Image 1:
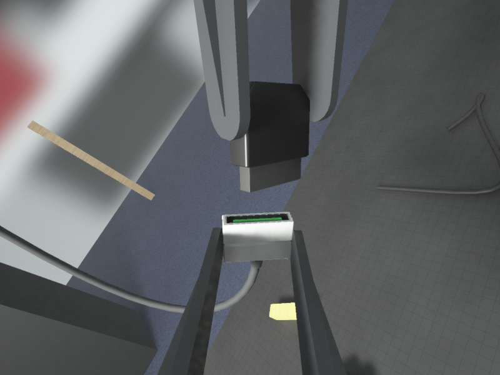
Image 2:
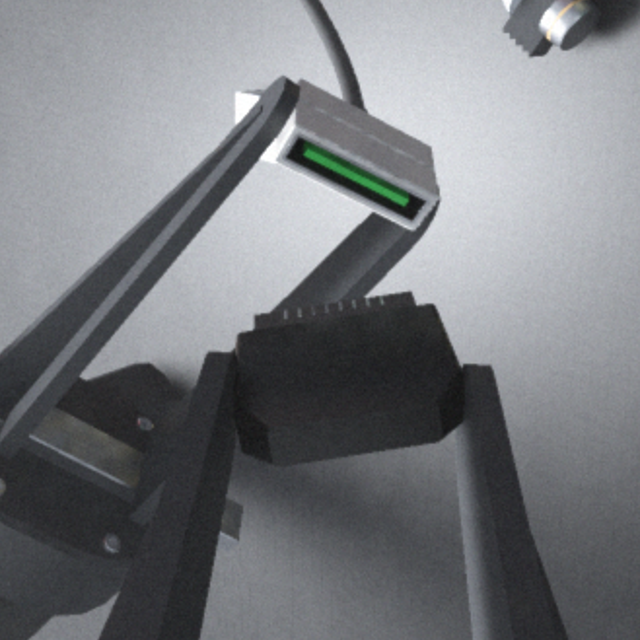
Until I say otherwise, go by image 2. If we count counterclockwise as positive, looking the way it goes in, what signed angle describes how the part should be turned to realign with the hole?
-37°
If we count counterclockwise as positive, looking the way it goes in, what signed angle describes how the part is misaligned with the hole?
37°
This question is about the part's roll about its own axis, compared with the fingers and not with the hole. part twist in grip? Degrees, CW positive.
-9°
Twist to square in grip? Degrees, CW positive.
+9°
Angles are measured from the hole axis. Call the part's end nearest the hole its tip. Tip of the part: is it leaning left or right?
Left.
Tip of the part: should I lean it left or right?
Right.
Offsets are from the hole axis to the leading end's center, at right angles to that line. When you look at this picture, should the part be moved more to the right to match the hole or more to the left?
right
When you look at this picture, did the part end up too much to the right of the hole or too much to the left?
left
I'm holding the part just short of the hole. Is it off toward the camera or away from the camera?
It's off away from the camera.
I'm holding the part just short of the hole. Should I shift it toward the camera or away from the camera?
I should shift it toward the camera.
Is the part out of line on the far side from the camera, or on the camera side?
On the far side from the camera, 15 mm.
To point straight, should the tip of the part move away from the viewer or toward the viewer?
toward
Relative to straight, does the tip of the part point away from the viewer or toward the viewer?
away
